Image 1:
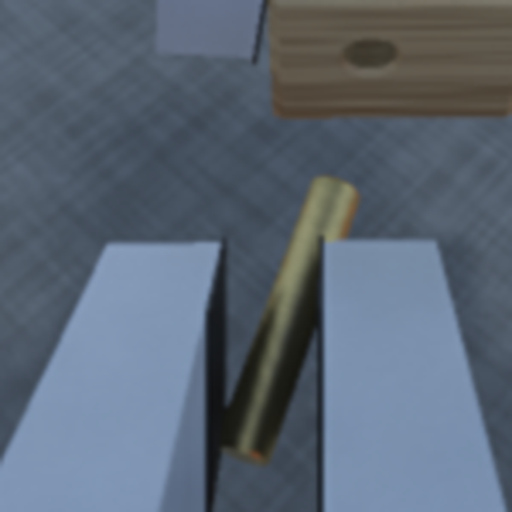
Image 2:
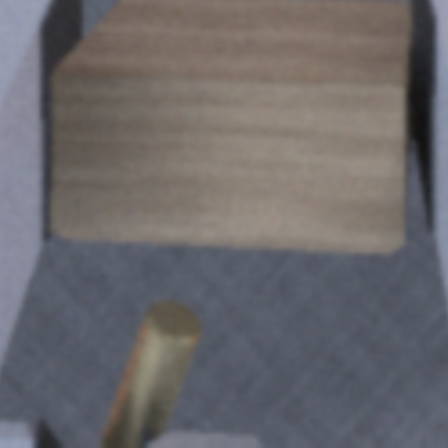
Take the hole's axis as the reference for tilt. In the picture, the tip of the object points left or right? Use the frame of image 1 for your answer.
right
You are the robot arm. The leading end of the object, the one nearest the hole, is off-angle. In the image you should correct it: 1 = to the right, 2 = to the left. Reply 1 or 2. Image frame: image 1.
2
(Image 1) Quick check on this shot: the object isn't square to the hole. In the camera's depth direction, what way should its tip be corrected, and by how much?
Away from the camera, 6°
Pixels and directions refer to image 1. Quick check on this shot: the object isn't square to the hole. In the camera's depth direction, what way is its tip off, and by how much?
Toward the camera, 6°
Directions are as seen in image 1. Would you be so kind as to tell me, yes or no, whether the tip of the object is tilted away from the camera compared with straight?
No
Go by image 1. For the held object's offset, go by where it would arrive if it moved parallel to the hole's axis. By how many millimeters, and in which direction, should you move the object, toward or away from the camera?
5.0 mm toward the camera
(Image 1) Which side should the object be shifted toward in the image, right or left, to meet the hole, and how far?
Right, 4.5 mm
